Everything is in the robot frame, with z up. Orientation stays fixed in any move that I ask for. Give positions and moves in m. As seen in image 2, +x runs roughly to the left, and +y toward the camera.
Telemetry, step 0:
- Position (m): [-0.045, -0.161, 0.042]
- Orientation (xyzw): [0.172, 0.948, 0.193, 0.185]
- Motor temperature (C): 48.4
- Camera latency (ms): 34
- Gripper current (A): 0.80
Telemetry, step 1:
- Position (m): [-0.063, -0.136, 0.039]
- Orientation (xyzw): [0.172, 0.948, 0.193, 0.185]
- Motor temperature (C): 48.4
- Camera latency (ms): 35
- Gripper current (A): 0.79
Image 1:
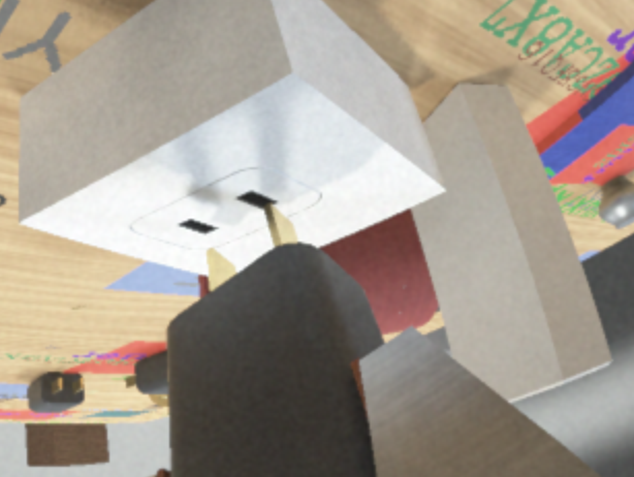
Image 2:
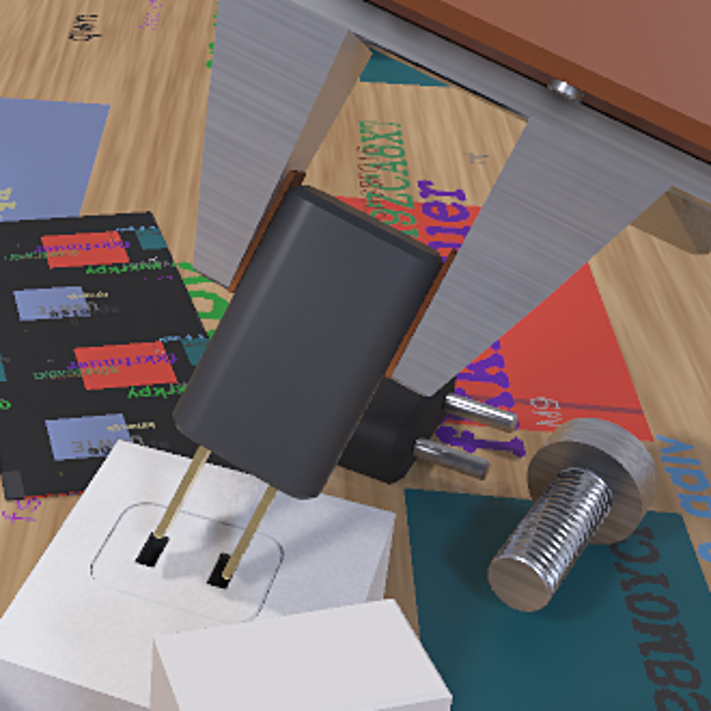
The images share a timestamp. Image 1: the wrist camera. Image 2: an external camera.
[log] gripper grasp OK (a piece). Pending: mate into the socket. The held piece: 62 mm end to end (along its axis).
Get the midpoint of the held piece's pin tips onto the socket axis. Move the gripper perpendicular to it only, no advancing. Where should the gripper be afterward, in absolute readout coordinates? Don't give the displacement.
[-0.062, -0.139, 0.039]
